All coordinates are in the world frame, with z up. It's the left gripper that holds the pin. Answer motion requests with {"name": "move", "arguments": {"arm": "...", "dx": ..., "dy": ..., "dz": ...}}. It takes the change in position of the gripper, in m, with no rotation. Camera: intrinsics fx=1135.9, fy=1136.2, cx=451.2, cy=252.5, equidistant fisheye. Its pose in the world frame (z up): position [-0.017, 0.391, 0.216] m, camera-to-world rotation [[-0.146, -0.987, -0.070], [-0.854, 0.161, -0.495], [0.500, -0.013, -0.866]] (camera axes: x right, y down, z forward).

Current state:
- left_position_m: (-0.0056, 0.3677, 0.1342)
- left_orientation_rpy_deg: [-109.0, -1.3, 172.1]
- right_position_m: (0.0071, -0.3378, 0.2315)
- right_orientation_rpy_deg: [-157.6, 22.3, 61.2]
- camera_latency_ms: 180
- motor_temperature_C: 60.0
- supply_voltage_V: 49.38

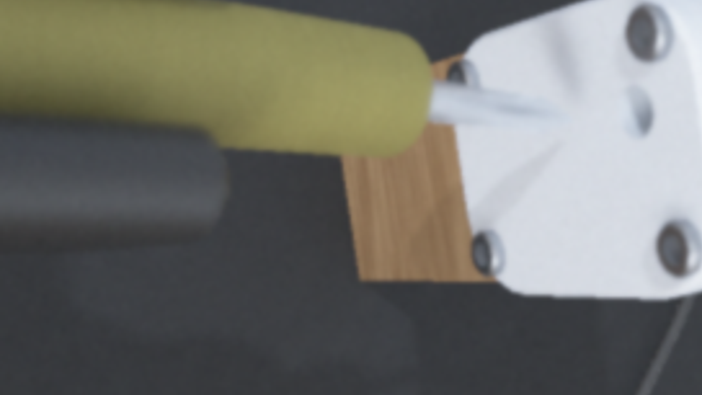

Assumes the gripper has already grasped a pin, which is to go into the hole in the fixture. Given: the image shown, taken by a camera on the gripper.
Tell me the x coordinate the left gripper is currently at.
-0.0056
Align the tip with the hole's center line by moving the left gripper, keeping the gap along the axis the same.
{"name": "move", "arguments": {"arm": "left", "dx": -0.0002, "dy": 0.0000, "dz": 0.0082}}
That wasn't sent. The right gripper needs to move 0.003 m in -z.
{"name": "move", "arguments": {"arm": "right", "dx": 0.0000, "dy": 0.0000, "dz": -0.0030}}
